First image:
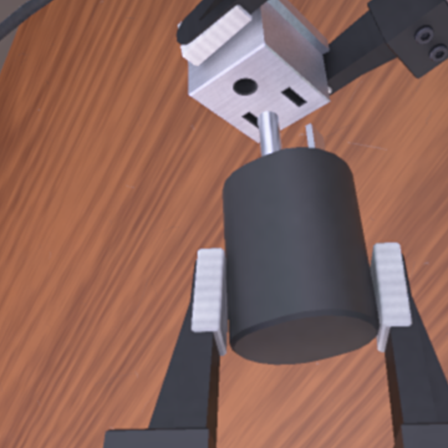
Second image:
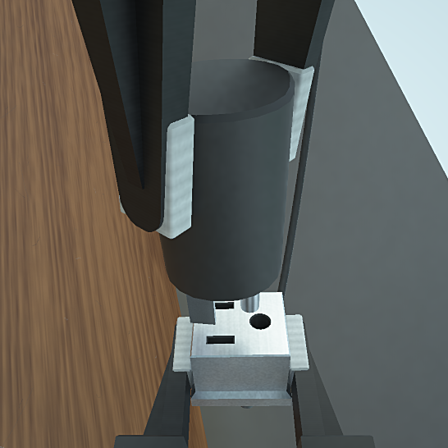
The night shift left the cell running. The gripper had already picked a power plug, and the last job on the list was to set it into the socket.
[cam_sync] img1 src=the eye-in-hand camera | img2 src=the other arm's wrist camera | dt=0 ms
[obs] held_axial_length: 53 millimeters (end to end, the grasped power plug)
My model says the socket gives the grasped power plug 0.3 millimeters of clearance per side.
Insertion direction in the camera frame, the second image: [0.06, 0.71, 0.70]
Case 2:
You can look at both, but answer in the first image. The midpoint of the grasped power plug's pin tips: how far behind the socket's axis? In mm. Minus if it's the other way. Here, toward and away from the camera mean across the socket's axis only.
1
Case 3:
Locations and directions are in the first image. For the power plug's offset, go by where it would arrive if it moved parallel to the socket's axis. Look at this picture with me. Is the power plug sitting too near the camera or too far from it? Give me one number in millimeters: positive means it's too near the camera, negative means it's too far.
-1 mm
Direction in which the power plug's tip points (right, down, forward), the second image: [0.06, 0.71, 0.70]
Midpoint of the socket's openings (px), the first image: (261, 99)
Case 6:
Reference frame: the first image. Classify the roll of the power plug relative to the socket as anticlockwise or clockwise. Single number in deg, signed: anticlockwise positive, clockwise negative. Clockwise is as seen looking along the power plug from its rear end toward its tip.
-7
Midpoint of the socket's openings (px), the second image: (239, 321)
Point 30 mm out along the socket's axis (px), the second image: (237, 233)
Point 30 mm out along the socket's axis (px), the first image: (270, 201)
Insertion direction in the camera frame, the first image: [-0.08, -0.86, 0.51]
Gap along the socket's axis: 9 mm
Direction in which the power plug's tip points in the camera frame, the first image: [-0.08, -0.86, 0.51]
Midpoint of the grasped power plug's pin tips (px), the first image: (281, 129)
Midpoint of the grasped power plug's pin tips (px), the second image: (227, 305)
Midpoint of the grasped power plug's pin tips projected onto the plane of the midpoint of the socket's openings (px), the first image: (277, 99)
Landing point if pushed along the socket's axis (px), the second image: (228, 329)
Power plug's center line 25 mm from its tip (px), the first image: (291, 219)
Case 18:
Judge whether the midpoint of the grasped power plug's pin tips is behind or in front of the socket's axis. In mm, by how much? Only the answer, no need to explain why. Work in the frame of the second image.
In front, 3 mm
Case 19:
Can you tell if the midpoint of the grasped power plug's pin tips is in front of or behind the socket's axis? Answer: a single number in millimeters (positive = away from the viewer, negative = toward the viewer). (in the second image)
-3
